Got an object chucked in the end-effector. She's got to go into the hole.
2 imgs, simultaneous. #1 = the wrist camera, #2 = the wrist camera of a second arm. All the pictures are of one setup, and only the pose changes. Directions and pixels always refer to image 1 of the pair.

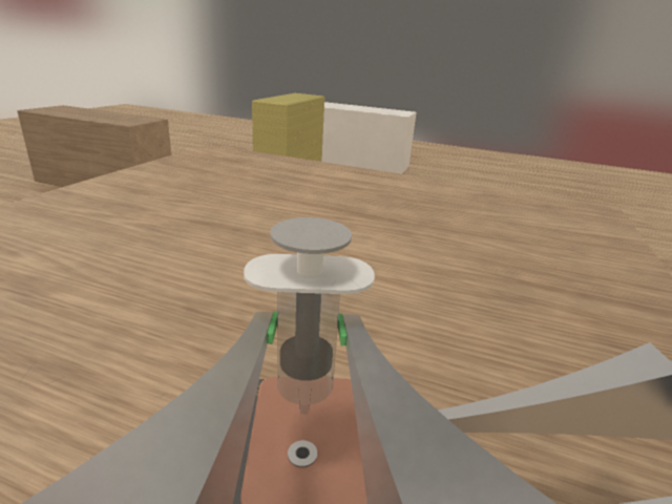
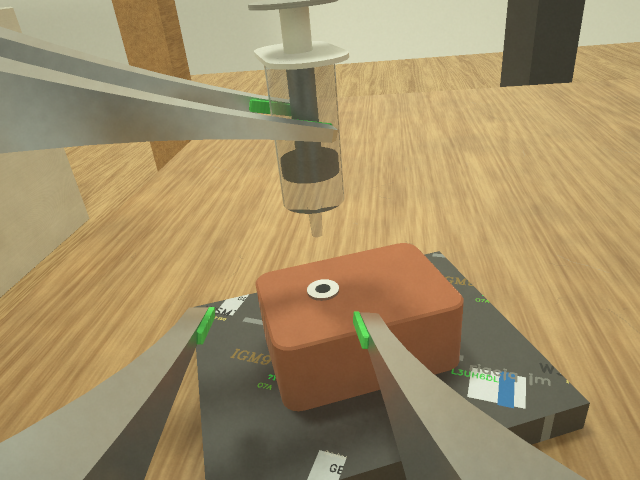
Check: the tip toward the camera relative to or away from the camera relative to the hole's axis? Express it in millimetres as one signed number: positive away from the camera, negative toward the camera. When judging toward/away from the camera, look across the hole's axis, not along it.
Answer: 0

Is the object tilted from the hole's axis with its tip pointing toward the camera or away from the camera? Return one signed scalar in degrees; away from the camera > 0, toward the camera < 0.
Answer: 0

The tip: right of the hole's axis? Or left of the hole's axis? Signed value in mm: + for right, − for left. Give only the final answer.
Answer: 0

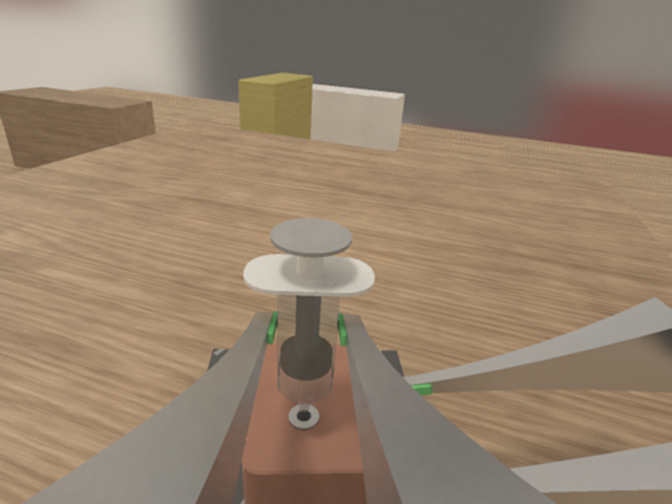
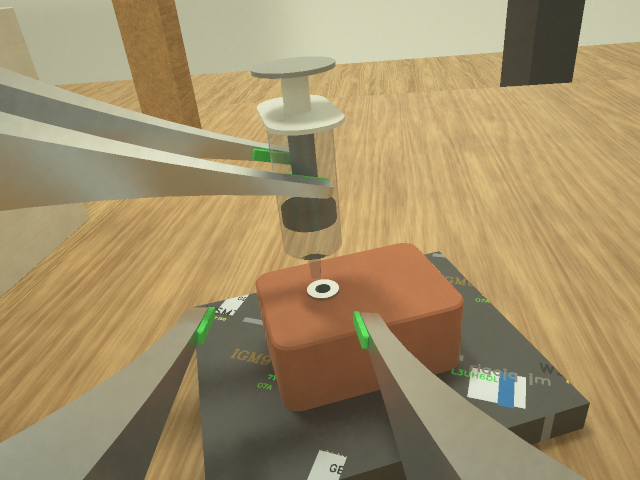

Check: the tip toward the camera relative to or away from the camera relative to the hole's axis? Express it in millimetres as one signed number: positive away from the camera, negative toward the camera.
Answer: -2

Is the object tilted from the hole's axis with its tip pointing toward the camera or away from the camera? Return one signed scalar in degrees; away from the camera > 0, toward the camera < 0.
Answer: 0

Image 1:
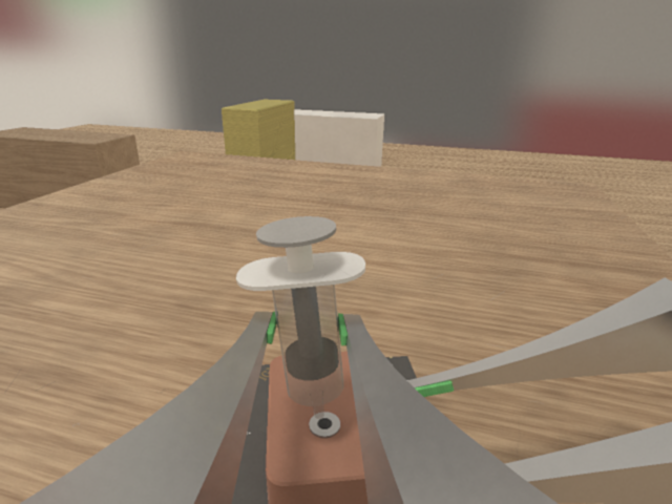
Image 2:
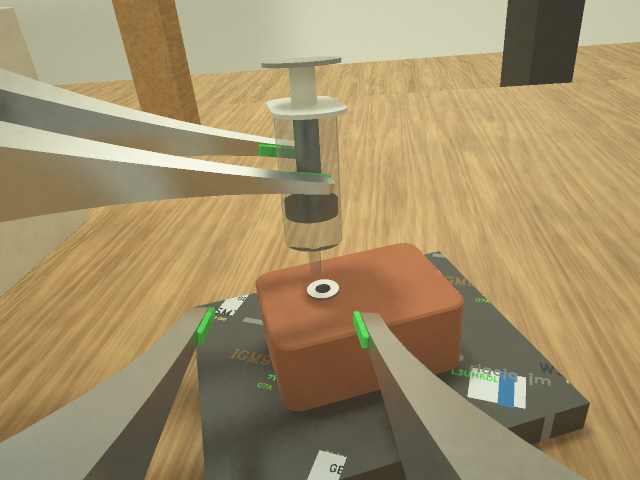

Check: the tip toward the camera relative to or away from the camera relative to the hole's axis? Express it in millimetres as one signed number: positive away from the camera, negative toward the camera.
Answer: -2

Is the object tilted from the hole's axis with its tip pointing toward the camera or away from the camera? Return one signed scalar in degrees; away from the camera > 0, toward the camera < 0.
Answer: -3

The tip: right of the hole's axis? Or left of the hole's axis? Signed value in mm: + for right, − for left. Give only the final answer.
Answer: -2

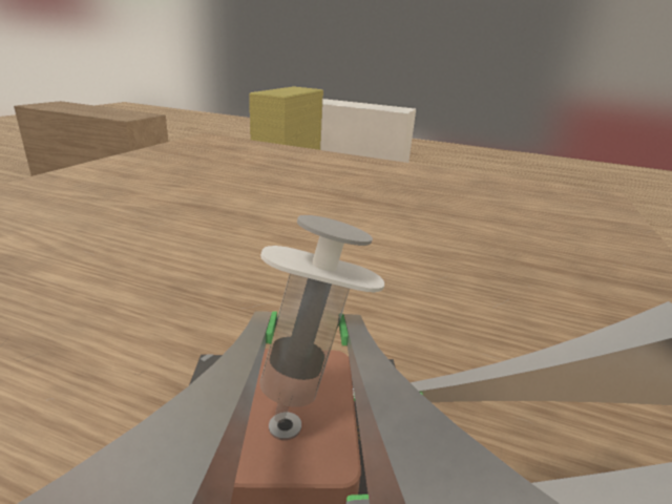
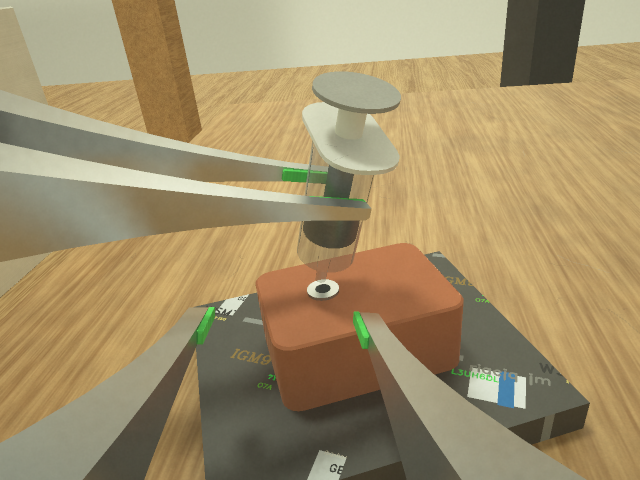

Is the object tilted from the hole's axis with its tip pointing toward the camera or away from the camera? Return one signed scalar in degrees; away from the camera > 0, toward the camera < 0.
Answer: -9

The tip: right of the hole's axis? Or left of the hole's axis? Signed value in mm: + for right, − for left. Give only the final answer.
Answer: -2
